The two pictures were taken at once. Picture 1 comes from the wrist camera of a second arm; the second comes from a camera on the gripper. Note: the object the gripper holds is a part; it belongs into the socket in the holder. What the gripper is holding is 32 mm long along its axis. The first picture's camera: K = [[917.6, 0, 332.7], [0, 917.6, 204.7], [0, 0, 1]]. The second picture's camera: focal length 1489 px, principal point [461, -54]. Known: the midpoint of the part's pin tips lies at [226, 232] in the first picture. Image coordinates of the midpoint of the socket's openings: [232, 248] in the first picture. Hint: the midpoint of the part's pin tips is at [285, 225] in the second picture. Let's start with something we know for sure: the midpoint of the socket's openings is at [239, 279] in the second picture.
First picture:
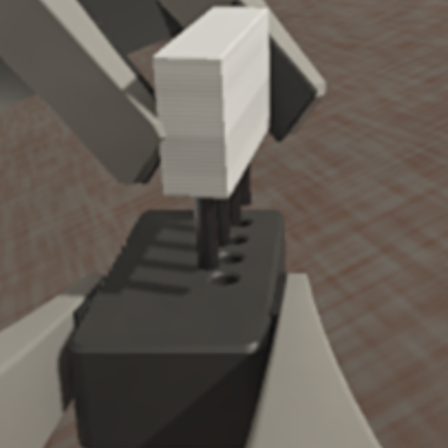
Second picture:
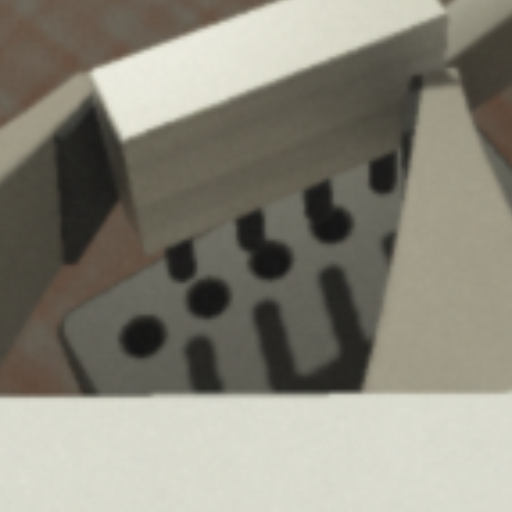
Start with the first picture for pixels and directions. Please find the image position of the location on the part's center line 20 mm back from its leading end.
[220, 110]

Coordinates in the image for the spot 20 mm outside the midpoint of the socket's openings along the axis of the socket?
[227, 132]

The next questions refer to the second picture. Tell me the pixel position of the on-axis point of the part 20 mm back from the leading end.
[277, 118]

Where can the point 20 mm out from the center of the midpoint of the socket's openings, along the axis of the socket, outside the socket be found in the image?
[219, 183]

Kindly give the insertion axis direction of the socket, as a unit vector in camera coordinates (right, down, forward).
[-0.01, 0.65, 0.76]

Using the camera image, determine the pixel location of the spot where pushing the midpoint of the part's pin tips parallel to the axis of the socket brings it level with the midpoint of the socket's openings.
[289, 250]

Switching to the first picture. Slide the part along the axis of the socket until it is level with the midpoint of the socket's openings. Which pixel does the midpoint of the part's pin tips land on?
[228, 263]

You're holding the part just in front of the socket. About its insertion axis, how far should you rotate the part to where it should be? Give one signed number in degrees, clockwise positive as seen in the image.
-6.5°

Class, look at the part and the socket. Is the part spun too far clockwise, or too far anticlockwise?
clockwise

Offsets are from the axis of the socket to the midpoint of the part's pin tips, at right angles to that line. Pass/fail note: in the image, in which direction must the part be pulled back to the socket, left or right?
Right

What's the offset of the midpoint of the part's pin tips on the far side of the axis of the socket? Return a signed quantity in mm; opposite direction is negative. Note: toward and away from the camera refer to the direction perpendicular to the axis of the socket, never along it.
-6.3

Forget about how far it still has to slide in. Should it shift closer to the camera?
No

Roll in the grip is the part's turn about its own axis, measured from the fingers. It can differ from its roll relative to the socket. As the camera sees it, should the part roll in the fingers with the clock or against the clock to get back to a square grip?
with the clock

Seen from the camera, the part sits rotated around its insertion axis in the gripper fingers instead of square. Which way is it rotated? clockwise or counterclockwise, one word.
counterclockwise

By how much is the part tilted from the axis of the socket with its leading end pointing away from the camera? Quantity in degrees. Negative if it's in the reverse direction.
2.7

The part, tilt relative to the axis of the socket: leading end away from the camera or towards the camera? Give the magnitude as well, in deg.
2.7° away

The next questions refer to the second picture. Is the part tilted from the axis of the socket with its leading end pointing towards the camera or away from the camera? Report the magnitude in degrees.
1.0° towards

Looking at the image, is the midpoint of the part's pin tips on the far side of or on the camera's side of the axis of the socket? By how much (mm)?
2.3 mm to the far side

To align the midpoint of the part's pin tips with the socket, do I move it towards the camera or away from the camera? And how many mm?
2.3 mm towards
